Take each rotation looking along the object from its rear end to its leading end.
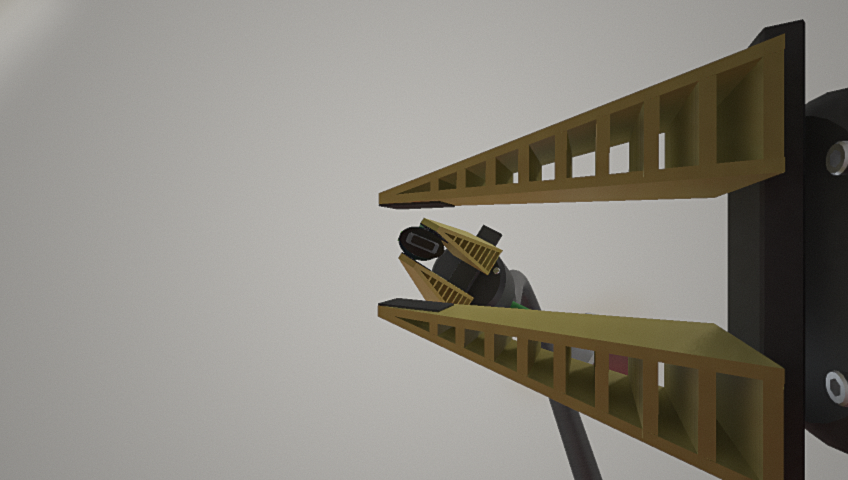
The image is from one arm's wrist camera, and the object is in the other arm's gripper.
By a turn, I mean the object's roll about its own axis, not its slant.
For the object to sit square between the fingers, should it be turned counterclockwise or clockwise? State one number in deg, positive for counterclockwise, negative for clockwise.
10
